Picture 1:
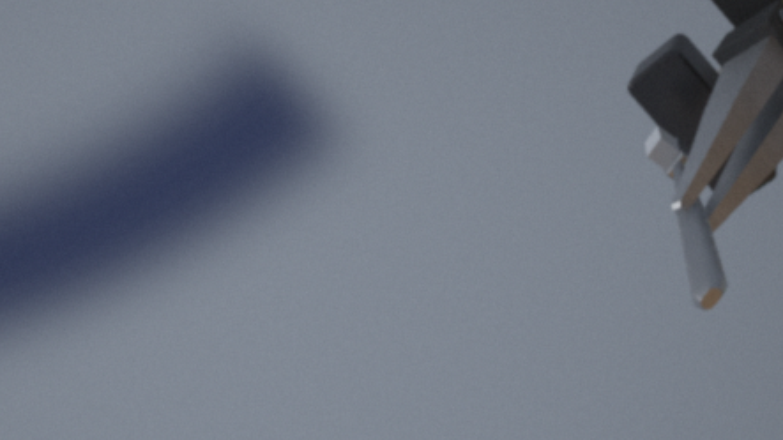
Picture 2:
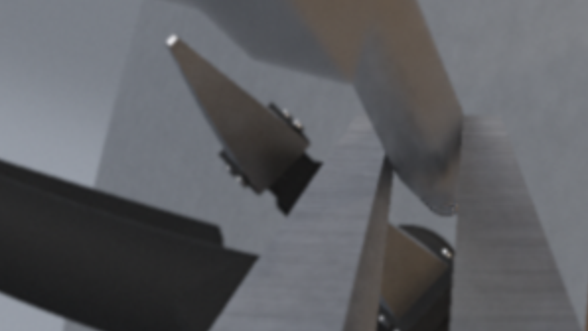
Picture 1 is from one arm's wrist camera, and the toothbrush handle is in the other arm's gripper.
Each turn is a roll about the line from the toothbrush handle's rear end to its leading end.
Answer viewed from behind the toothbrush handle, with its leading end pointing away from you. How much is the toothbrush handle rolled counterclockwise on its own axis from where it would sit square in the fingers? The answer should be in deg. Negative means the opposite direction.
-13
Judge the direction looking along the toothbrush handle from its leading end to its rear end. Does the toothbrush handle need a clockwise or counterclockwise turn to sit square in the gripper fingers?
clockwise
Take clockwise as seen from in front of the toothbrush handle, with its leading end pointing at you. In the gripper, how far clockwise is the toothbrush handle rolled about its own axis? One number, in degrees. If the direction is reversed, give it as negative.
-13
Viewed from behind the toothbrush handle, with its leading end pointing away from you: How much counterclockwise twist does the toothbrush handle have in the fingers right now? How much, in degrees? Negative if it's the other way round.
-13
